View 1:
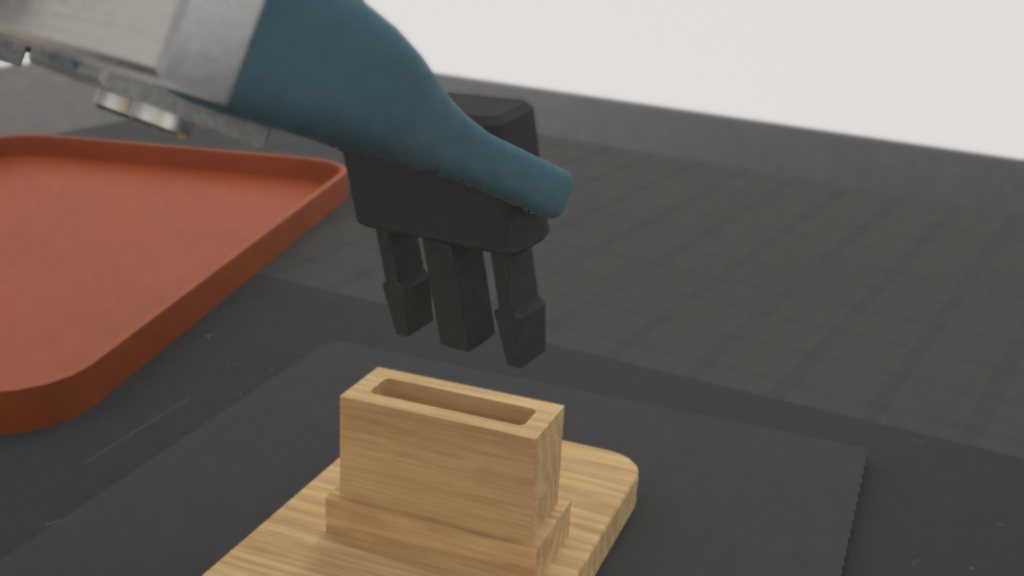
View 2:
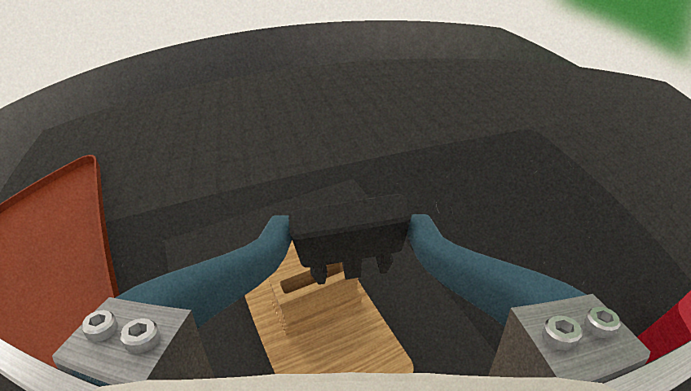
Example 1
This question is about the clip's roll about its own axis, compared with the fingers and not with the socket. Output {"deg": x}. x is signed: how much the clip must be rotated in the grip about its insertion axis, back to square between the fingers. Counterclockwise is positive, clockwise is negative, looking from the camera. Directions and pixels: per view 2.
{"deg": -10}

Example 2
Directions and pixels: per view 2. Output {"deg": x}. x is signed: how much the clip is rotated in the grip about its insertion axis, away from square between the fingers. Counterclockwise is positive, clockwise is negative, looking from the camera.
{"deg": 10}

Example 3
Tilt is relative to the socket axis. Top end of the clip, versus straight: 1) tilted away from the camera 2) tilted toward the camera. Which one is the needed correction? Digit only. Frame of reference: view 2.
1

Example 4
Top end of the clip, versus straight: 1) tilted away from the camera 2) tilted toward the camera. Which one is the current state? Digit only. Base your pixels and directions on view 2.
2

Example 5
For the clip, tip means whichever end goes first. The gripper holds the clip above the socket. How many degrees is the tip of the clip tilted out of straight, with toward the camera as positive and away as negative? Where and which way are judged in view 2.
-11°

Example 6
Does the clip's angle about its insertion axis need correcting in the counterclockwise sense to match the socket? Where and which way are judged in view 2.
Yes.

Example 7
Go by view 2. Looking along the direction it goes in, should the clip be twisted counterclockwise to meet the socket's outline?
Yes.

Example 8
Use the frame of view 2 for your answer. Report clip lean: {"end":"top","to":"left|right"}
{"end":"top","to":"left"}

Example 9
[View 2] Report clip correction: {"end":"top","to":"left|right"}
{"end":"top","to":"right"}

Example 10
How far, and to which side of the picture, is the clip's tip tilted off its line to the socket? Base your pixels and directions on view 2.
3° to the right

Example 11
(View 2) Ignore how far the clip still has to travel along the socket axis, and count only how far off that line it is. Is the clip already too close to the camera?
Yes

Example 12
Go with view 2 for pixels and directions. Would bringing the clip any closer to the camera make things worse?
Yes

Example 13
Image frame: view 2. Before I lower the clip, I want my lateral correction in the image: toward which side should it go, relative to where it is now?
The left.

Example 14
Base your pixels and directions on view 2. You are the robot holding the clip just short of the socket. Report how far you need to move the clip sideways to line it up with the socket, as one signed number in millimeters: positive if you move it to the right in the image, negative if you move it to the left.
-16 mm
